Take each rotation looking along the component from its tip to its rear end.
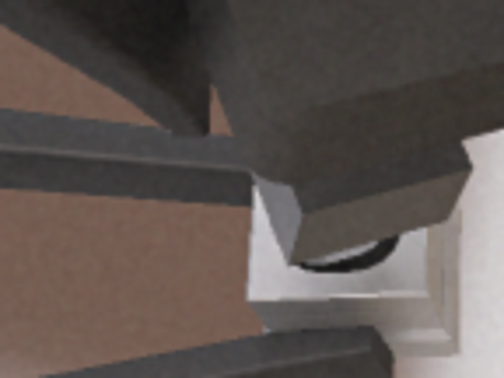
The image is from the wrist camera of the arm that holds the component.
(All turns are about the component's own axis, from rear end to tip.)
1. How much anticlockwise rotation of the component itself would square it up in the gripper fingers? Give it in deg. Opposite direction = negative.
+23
